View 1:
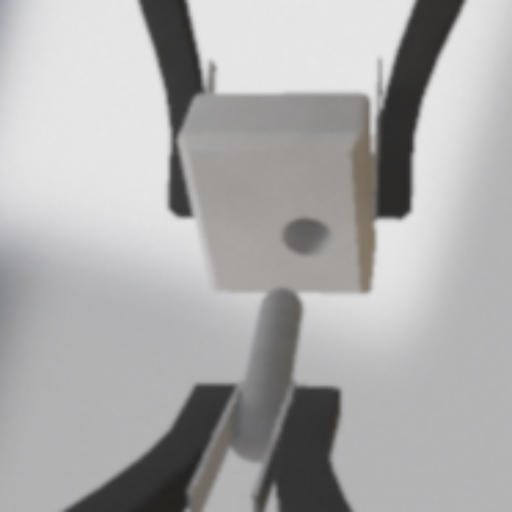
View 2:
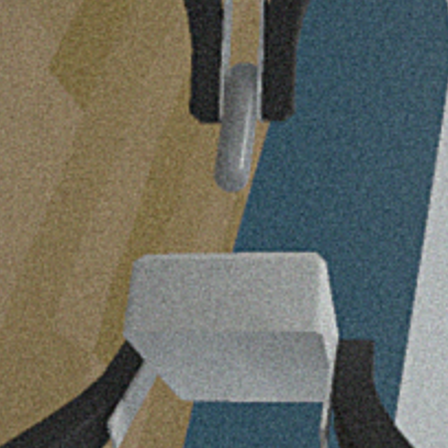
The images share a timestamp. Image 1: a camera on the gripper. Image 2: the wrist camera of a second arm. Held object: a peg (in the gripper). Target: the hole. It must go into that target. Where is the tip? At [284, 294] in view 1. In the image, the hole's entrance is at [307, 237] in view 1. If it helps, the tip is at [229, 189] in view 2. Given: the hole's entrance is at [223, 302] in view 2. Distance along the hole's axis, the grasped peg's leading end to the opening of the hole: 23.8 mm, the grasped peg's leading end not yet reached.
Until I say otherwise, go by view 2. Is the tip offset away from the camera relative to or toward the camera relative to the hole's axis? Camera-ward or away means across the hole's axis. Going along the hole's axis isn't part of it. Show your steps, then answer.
View 2: tip at [229, 189], hole at [223, 302]
View 1: tip at [284, 294], hole at [307, 237]
Let g be the gap along the axis, d the offset away from view 2's camera, and s the offset to the right in view 2
s ≈ -1.3 mm
In view 2 it looks 24.8 mm out along the axis: 0.92 g - 0.39 d = 24.8
In view 1 it looks 10.9 mm out along the axis: 0.68 g + 0.66 d + 0.34 s = 10.9
Solving: g = 23.8 mm, d = -7.4 mm
So: Toward

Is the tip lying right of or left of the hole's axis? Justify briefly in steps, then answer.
Tip at [229, 189], hole at [223, 302]
Gap along the axis ≈ 23.8 mm
Pushed straight in, it lands at [218, 287]
Its miss has a component of 6.1 px left
Scale that way ≈ 4.73 px/mm
Offset = 6.1 / 4.73 = 1.3 mm
So: Left

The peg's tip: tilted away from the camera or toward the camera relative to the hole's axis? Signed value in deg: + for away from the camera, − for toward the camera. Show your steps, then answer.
Tip at [229, 189]
30 mm back along its center line: [244, 86]
If it were straight, that would be at [243, 85]
The difference has a component of 0.9 px away from the camera
At about 2.63 px/mm, that's 0.9 / 2.63 = 0.3 mm
Its tail end leans asin(0.3 / 30) = 1° that way, so its tip points toward the camera
So: -1
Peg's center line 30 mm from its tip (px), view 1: [259, 427]
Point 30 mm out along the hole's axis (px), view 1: [287, 346]
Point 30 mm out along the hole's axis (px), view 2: [235, 183]
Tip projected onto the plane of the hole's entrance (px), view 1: [301, 209]
